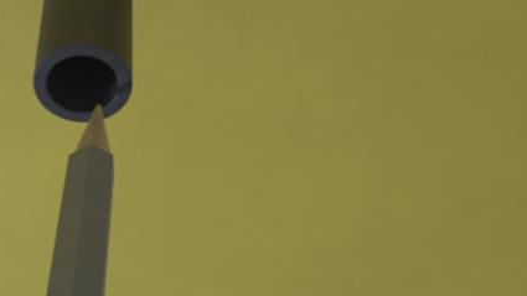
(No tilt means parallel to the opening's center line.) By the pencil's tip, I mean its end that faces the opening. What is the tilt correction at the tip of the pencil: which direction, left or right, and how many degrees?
Left, 2.2°

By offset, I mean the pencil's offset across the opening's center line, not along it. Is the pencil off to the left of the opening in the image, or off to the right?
It's off to the right.

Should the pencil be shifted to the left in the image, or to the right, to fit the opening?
It should be shifted to the left.

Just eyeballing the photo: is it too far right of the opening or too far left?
It's too far right.

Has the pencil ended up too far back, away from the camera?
Yes

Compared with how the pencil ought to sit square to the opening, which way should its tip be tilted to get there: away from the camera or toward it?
Toward it
